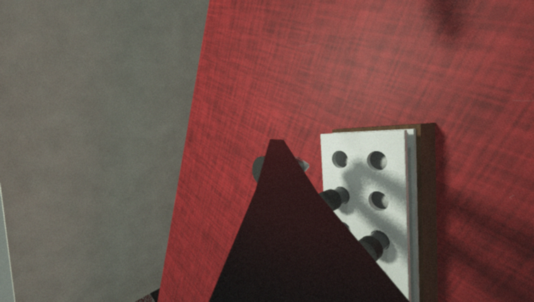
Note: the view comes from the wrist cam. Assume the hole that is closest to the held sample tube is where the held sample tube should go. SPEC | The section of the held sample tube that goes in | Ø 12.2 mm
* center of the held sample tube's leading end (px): (307, 165)
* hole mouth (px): (339, 159)
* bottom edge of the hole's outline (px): (342, 168)
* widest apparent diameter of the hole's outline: 18 px
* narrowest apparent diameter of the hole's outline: 16 px
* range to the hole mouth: 18.6 cm
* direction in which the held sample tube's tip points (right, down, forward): [0.71, -0.02, 0.70]
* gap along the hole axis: 0.039 m
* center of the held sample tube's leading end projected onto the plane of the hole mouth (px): (340, 158)

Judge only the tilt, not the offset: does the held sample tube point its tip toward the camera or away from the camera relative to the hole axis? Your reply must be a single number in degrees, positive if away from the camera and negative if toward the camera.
3
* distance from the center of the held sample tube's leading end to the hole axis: 0.001 m
